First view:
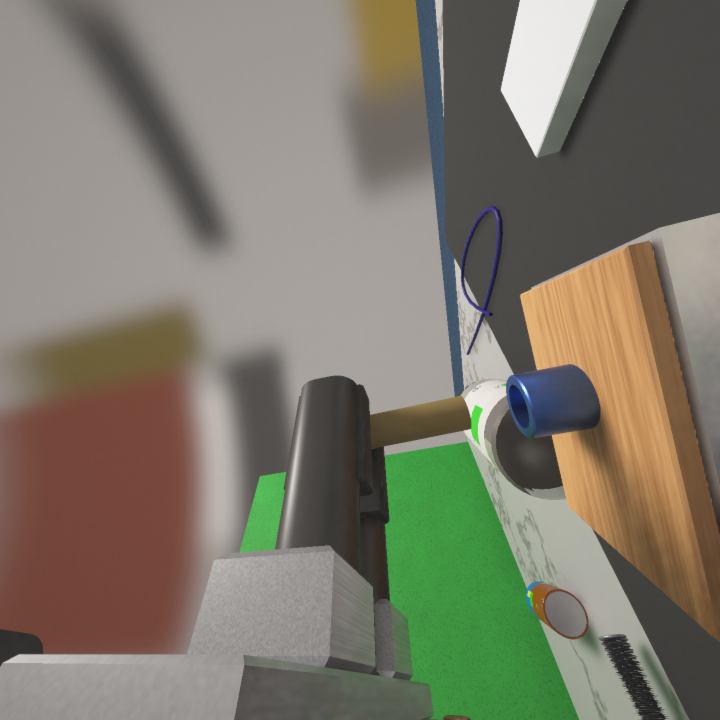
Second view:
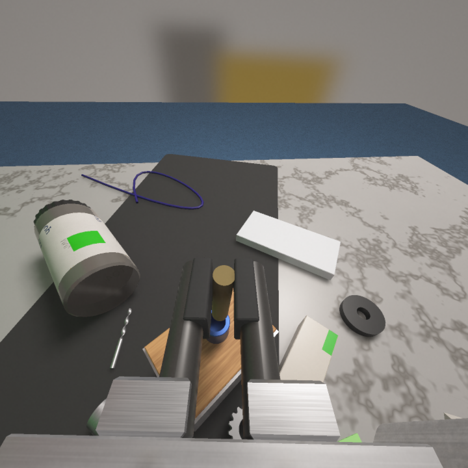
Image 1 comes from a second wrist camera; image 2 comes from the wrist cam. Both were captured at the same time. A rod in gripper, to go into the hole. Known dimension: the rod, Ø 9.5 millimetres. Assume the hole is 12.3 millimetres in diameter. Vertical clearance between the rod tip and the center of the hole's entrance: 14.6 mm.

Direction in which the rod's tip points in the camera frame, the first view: [0.97, -0.22, -0.09]
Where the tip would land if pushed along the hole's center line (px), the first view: (519, 402)
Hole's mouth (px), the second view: (216, 321)
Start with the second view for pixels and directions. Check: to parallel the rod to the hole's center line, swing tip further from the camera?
No
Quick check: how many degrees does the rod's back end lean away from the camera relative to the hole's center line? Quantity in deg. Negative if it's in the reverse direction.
-3
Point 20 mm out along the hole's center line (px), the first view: (445, 419)
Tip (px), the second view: (219, 312)
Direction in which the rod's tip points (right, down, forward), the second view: [-0.06, 0.66, 0.75]
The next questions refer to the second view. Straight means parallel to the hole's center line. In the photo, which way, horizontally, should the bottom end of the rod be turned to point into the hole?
Right
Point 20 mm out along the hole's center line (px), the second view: (216, 307)
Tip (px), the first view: (465, 412)
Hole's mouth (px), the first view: (518, 406)
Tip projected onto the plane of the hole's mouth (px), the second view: (219, 322)
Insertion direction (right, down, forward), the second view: [-0.03, 0.70, 0.72]
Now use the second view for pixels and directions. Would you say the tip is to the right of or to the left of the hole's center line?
Right
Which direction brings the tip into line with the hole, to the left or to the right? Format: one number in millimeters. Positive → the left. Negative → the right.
2.2
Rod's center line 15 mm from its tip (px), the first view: (412, 423)
